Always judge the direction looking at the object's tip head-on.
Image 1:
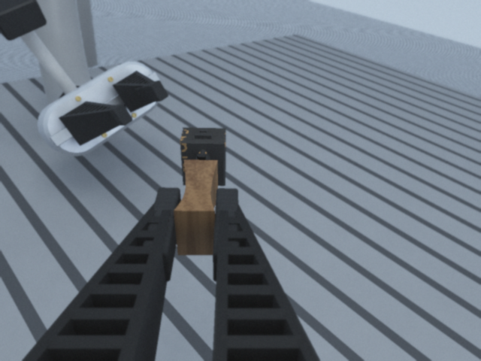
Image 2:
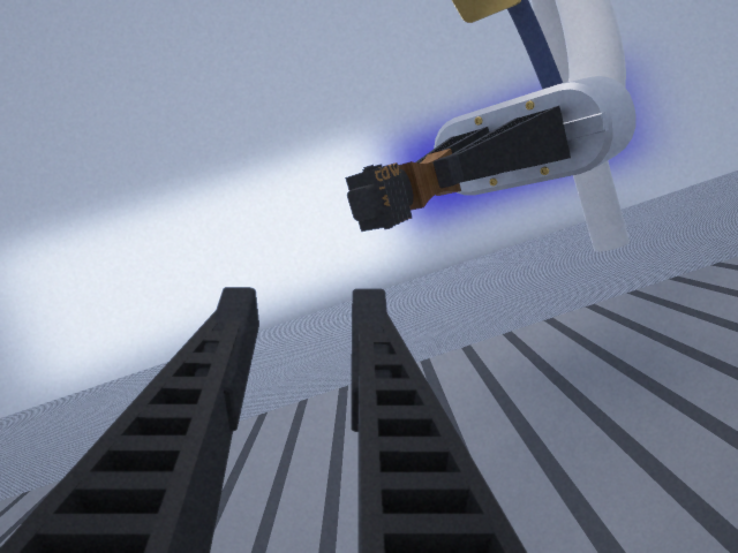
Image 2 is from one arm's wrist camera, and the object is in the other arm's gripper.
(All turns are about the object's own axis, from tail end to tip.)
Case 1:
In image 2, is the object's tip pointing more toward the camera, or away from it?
Toward
